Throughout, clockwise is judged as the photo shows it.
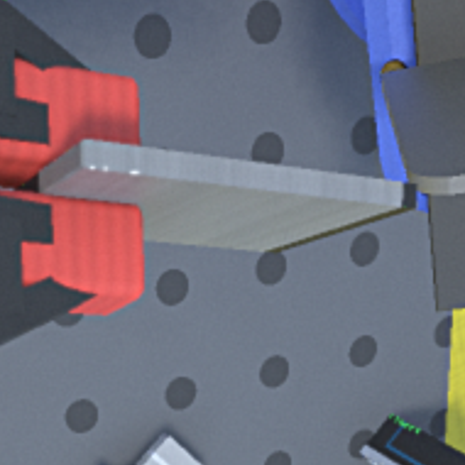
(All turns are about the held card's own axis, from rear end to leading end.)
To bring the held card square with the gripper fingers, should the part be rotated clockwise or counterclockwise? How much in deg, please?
5 degrees counterclockwise
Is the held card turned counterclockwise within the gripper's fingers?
no
